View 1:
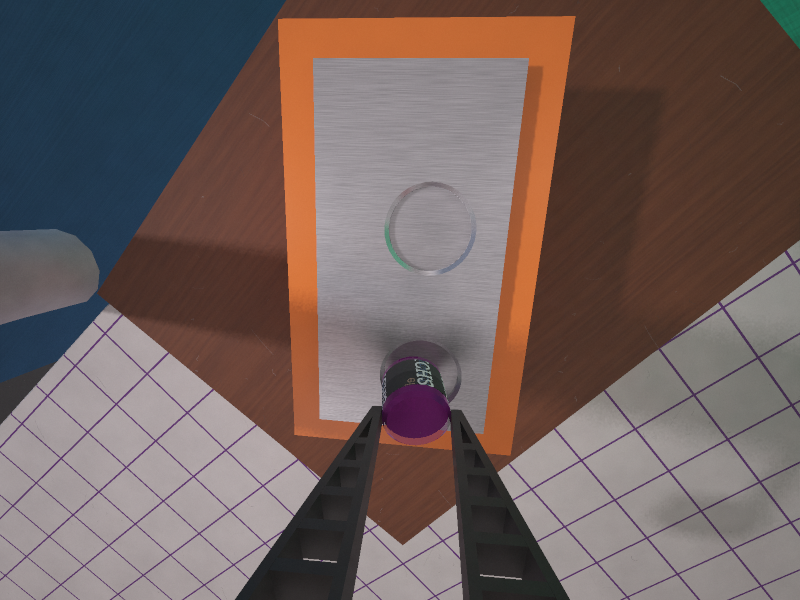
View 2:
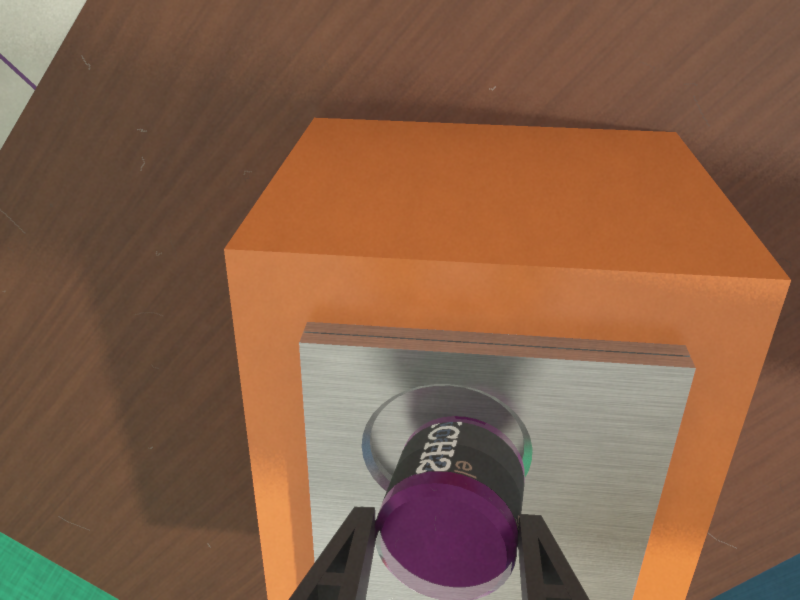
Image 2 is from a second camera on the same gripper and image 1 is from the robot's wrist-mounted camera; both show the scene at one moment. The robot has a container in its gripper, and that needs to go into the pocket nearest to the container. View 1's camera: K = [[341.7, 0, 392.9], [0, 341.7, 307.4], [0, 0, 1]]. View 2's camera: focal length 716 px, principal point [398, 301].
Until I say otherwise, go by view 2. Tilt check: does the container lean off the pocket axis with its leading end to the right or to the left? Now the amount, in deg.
7.2° right

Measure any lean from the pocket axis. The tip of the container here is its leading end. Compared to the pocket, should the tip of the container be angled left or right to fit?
Left.

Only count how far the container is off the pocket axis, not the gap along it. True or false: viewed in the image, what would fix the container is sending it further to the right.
False

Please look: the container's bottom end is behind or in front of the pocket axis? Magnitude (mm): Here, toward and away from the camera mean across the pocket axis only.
0 mm

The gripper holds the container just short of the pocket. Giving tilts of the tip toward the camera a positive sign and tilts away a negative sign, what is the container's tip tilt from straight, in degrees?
-8.8°

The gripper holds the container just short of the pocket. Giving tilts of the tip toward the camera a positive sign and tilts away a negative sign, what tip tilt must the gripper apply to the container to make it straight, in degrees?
+8.8°
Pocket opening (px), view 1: [420, 376]
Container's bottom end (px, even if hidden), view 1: [411, 379]
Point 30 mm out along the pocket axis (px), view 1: [419, 405]
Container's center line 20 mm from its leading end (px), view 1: [414, 403]
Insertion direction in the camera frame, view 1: [0.10, -0.25, 0.96]
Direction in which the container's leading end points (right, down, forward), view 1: [-0.03, -0.40, 0.92]
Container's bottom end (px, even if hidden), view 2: [462, 466]
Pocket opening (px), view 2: [446, 452]
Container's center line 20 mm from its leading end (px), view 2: [451, 514]
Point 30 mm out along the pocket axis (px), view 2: [441, 541]
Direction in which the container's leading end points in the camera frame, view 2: [0.22, -0.36, 0.91]
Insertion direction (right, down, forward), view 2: [0.10, -0.51, 0.86]
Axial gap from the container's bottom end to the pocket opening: 5 mm
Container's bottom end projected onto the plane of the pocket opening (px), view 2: [463, 454]
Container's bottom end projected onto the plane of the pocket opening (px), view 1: [412, 376]

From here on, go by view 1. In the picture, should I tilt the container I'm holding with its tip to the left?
No
